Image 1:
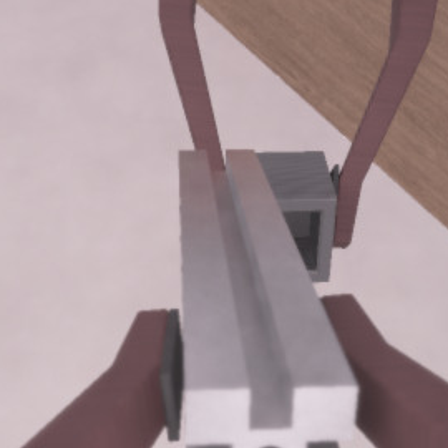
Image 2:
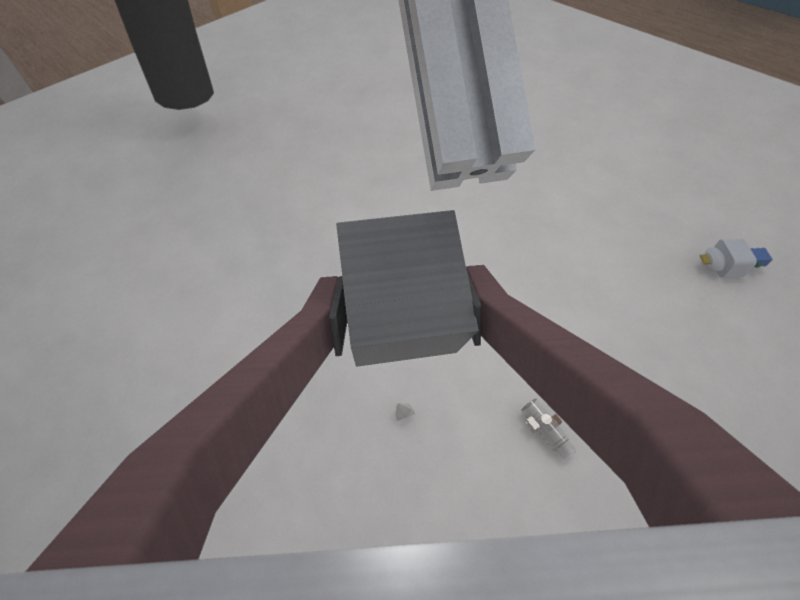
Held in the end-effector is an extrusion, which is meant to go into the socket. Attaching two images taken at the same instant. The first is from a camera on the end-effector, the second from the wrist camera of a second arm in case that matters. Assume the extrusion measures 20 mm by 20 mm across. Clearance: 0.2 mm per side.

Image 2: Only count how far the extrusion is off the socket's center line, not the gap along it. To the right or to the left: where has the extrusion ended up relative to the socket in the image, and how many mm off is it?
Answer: To the right, 24 mm
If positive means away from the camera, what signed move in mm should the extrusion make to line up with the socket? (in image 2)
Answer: +17 mm
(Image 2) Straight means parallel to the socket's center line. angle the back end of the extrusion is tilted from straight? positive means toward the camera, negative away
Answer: +13°
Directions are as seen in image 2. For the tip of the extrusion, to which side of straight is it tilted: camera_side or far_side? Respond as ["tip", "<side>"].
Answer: ["tip", "far_side"]
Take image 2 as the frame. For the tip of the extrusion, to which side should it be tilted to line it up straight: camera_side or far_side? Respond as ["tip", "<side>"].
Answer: ["tip", "camera_side"]
